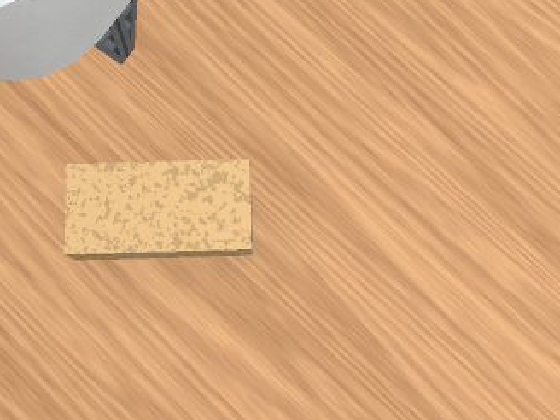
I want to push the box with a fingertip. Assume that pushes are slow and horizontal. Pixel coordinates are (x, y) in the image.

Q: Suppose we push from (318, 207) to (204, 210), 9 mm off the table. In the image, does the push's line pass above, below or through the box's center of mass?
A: Through it

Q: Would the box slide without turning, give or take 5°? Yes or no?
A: Yes
